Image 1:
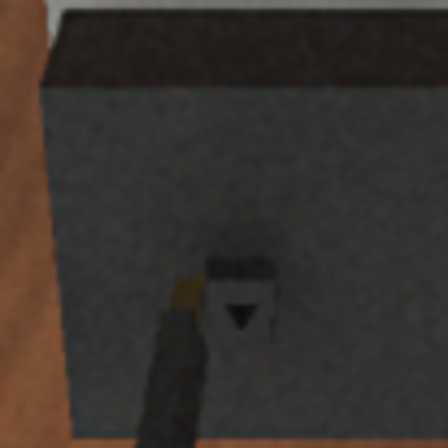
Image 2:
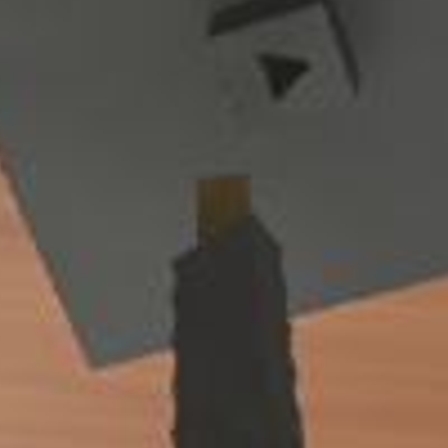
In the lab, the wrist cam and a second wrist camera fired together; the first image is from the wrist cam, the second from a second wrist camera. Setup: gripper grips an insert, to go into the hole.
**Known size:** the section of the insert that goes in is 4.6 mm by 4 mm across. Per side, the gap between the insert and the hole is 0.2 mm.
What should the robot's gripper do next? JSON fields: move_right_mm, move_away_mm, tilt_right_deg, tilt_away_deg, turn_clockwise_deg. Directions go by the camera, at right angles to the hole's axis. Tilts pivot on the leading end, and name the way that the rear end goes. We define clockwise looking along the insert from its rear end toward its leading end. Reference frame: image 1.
{"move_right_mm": 7.1, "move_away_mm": 7.5, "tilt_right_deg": 4, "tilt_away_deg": -6, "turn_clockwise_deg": 15}
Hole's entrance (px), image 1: [241, 314]
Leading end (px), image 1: [192, 284]
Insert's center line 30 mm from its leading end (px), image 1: [170, 421]
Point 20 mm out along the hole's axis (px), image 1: [243, 388]
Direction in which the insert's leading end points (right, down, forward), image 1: [0.08, -0.72, 0.69]
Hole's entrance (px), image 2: [281, 73]
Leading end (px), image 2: [223, 188]
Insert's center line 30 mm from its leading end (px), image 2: [234, 384]
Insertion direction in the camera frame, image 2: [0.12, -0.39, 0.91]
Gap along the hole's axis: 5 mm
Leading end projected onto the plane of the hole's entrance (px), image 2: [228, 164]
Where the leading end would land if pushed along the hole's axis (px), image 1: [193, 268]
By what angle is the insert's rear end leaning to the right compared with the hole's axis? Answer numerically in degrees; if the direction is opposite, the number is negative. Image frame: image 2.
+7
